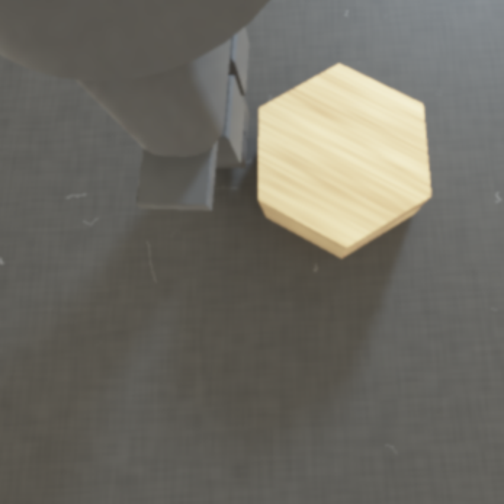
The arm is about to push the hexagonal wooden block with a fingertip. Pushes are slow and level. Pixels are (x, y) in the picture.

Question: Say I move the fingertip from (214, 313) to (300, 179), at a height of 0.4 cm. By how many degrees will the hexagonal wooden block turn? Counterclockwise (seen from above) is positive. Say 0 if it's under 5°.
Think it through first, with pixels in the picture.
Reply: In the picture, it goes mostly up.
The center of mass is at (340, 163). Projected to the push's height, it's at (339, 171).
The push's line passes left of the center of mass.
Pushing up, left of the center of mass, turns it clockwise.
Answer: -30
